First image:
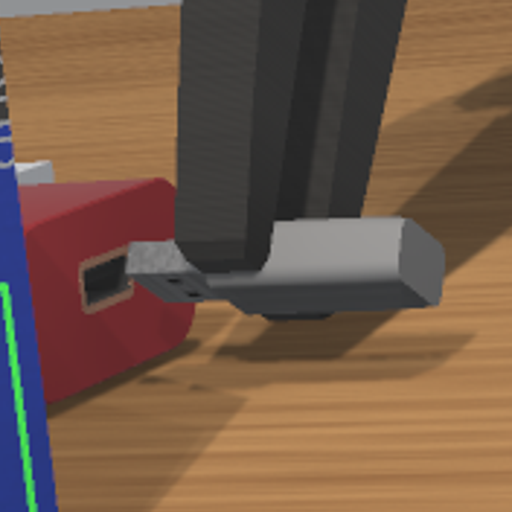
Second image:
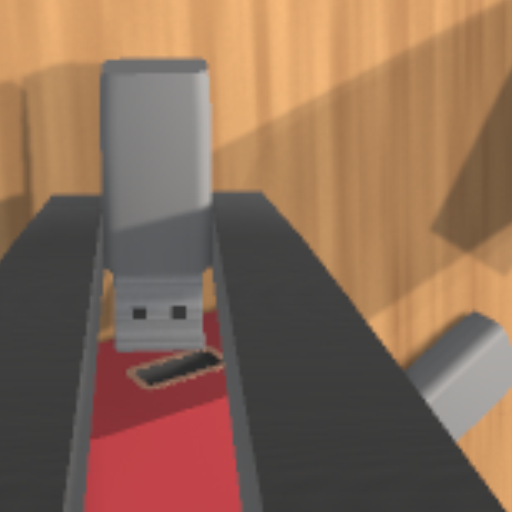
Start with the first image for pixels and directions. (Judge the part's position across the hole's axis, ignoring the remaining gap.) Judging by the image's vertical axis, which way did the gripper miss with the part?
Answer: Up
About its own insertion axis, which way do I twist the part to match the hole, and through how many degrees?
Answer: Counterclockwise, through 30 degrees.
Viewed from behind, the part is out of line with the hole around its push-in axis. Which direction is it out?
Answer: Clockwise
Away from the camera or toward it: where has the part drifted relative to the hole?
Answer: Away from it
